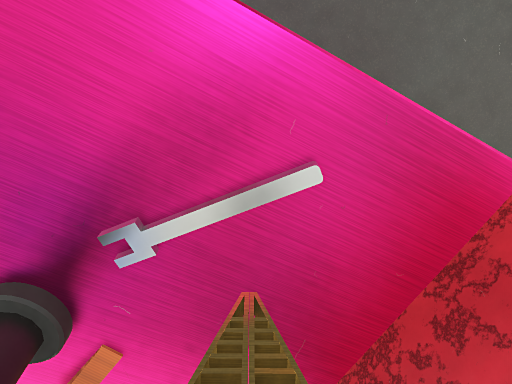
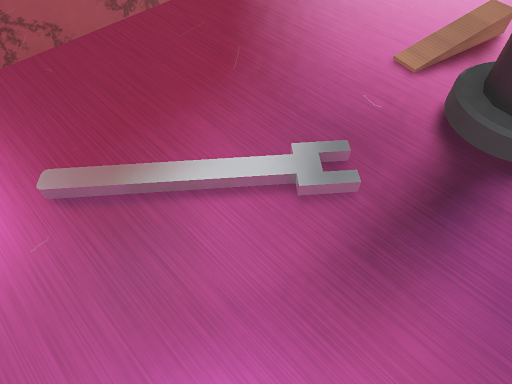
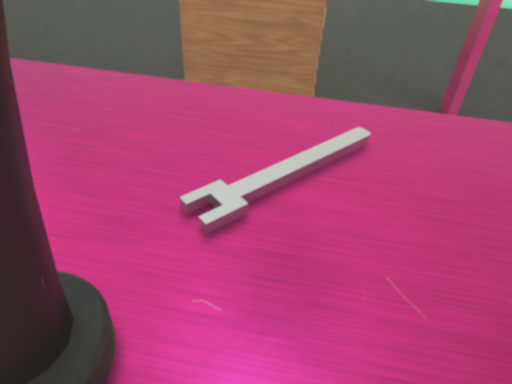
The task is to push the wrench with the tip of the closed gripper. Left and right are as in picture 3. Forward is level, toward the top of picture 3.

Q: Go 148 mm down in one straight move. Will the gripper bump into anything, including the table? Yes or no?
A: No
